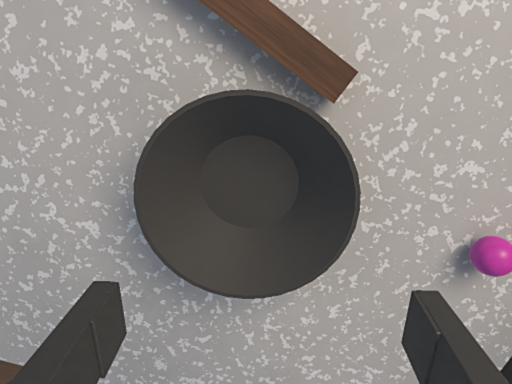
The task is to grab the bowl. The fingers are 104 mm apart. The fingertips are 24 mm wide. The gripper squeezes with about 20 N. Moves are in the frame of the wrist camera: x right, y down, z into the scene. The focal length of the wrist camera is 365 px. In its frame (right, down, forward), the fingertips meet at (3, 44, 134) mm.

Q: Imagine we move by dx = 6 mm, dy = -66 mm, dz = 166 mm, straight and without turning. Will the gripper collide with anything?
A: Yes
